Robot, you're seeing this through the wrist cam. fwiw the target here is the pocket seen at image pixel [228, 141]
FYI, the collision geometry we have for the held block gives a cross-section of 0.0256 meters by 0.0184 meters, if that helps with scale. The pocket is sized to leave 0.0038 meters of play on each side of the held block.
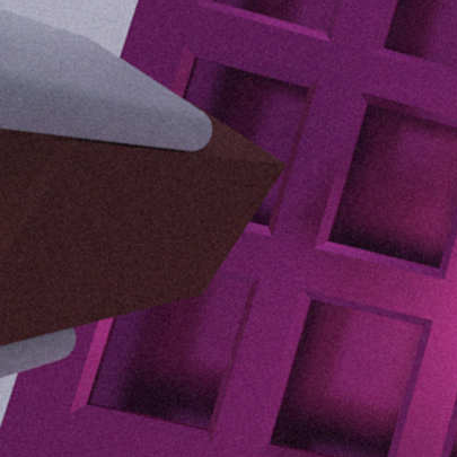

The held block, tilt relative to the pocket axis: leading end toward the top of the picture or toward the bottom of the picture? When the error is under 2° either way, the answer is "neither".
up

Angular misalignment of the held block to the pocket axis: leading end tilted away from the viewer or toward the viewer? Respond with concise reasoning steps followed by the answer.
If it were straight, the held block would be seen about 34° from end-on
It's seen about 39° from end-on
Its rear end leans 39 - 34 = 5° away from the viewer, so its leading end points toward the viewer
Answer: toward

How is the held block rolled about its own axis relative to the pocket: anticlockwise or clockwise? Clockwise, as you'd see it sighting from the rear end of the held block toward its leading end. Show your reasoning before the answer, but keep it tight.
Across its leading end, its midline runs from (161, 259) to (240, 138)
Matched to the pocket, that would run from (182, 269) to (219, 128)
So it's rolled about 19° clockwise
Answer: clockwise

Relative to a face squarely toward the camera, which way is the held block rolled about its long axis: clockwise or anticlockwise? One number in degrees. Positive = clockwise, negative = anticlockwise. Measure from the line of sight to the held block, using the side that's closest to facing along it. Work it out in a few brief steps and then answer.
Across its leading end, its midline runs from (161, 259) to (240, 138)
Square to the camera, that would run from (201, 271) to (200, 126)
So it's rolled about 33° clockwise
Answer: 33

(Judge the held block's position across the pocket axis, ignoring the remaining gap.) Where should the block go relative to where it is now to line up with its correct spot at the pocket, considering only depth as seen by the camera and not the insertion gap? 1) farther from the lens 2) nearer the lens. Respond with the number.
1

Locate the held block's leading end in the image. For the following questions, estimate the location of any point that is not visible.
(201, 199)

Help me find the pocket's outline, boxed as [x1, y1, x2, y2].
[147, 55, 307, 226]

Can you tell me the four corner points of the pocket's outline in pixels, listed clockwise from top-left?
(191, 55), (307, 86), (265, 226), (147, 197)

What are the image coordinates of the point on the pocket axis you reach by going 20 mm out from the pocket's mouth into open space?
(156, 123)

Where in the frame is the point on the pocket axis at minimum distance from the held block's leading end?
(114, 113)

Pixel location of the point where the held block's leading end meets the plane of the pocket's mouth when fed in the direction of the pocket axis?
(292, 203)
